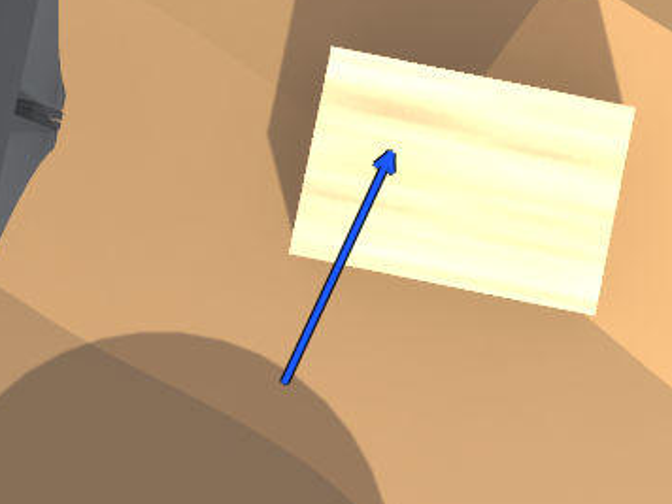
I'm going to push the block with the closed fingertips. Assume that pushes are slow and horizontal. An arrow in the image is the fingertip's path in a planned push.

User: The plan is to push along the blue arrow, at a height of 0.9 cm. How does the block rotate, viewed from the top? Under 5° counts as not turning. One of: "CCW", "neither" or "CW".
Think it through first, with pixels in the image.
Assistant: The push goes from (284, 381) to (390, 154).
In the image, it goes mostly up.
The center of mass is at (462, 182).
The push's line passes left of the center of mass.
Pushing up, left of the center of mass, turns it clockwise.
Answer: CW
